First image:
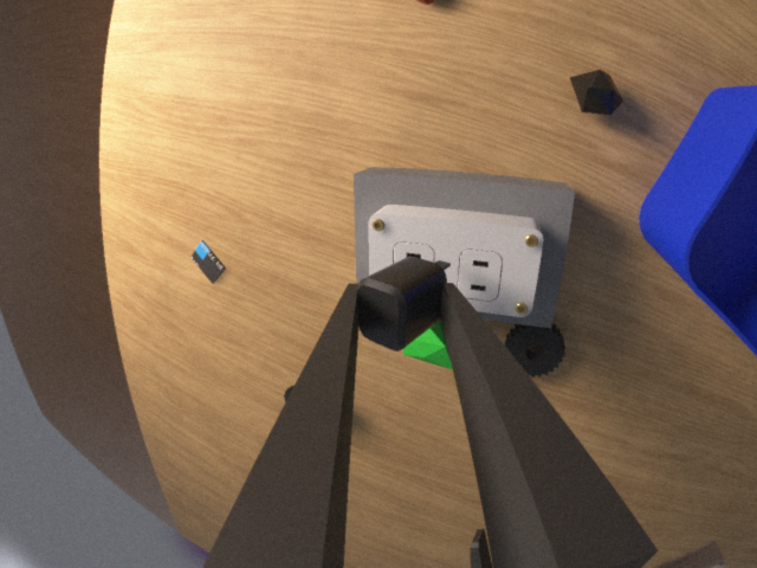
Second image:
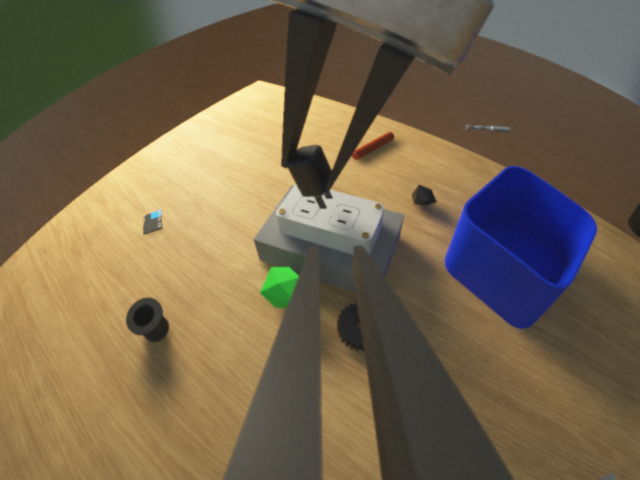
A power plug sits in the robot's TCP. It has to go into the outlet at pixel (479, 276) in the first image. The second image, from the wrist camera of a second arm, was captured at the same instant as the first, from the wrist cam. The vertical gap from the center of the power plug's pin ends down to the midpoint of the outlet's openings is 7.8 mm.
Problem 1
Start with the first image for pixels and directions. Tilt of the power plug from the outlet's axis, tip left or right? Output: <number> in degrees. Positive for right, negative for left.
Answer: 20
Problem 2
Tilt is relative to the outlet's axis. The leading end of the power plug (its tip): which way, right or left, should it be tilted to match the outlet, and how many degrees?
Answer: Left, 20°
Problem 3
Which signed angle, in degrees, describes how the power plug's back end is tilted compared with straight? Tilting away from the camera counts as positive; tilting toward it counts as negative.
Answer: +4°
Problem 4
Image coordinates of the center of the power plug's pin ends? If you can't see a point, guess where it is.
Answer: [444, 275]
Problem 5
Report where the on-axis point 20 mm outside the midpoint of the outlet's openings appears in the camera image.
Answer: [476, 293]
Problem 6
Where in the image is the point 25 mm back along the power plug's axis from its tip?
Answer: [414, 294]
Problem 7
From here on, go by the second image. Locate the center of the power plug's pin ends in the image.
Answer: [326, 203]
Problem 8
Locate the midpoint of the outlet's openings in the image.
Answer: [344, 216]
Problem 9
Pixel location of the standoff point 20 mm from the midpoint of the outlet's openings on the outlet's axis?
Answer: [344, 198]
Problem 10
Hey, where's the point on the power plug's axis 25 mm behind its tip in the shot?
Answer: [315, 179]
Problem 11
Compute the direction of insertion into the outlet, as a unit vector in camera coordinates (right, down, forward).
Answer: [0.05, 0.63, 0.78]
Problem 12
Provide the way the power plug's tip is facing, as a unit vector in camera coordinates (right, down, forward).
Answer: [0.37, 0.68, 0.63]
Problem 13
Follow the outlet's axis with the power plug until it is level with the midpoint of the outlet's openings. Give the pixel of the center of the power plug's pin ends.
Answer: [326, 210]
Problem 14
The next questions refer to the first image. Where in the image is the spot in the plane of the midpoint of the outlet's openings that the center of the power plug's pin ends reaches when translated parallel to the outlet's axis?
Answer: [446, 269]
